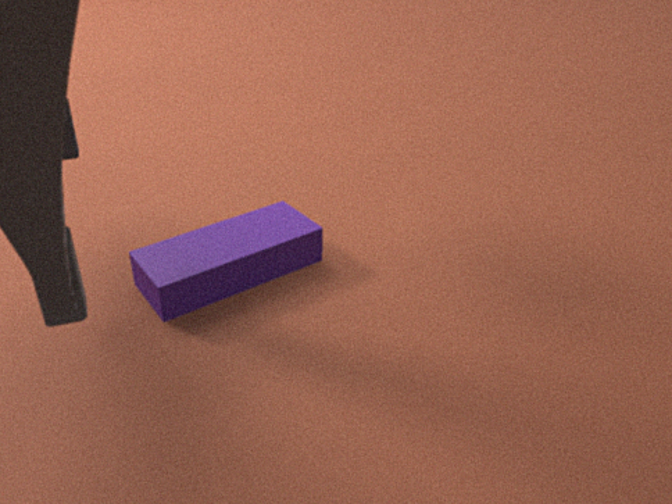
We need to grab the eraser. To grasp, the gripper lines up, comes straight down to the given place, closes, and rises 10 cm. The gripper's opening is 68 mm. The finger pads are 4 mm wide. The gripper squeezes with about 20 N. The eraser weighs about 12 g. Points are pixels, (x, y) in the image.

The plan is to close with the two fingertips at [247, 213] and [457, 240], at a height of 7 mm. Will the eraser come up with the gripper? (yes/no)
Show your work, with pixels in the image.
Way in: clear.
The fingers overlap it by 5 mm from their tips.
They only catch its edge, so the first finger pushes it aside.
Answer: no
